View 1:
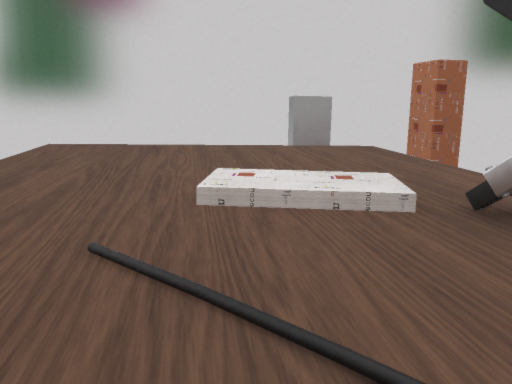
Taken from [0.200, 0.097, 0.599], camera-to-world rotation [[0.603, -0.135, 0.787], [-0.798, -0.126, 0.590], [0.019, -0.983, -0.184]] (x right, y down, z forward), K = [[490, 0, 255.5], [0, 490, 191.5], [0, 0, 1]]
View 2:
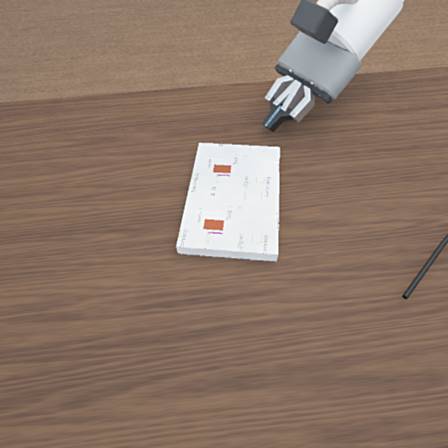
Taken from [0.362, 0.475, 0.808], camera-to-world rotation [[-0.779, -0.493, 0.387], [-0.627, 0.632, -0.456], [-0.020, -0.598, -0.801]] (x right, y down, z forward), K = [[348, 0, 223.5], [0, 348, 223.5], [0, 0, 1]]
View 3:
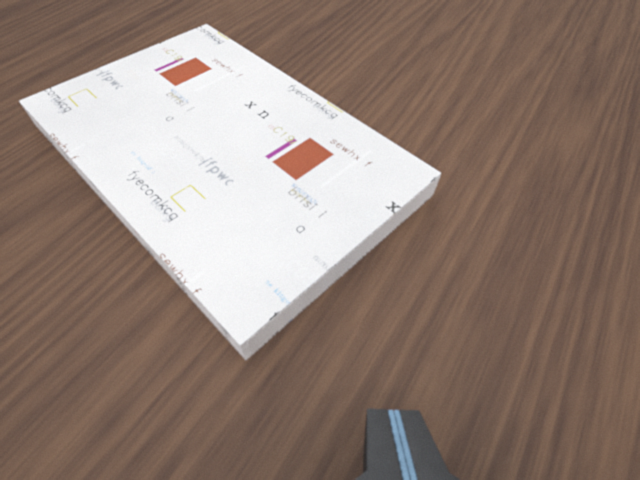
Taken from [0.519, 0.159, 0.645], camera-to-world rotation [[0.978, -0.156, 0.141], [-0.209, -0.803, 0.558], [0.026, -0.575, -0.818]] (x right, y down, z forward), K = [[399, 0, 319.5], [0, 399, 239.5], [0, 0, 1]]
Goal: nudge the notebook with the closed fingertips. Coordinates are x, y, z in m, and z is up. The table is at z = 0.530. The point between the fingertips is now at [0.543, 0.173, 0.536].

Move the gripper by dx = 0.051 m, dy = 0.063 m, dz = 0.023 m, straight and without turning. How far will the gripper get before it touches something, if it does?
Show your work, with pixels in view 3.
Path of the gripper's tip: [391, 430] to [498, 164]
Height above the table: 0.006 m to 0.029 m
Nothing is in the way.
Answer: All the way
